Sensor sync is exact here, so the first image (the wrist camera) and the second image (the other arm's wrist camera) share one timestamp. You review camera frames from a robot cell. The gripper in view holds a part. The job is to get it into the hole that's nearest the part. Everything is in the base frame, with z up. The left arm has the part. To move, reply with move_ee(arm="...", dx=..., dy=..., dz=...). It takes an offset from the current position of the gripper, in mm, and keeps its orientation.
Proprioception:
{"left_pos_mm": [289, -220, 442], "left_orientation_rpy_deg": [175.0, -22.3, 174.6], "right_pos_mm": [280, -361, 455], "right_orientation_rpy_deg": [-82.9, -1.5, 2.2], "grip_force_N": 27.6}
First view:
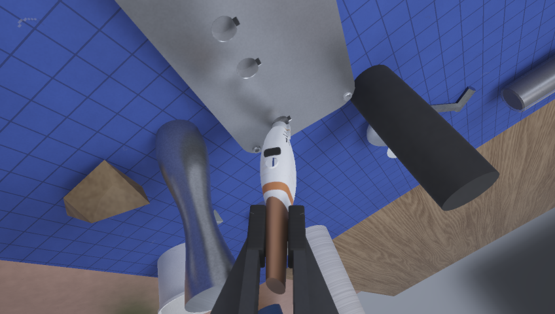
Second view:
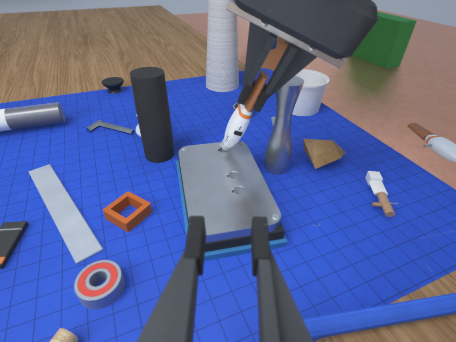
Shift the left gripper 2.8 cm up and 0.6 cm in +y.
move_ee(arm="left", dx=0, dy=6, dz=28)
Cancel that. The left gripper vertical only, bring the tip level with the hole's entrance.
move_ee(arm="left", dx=0, dy=0, dz=-2)
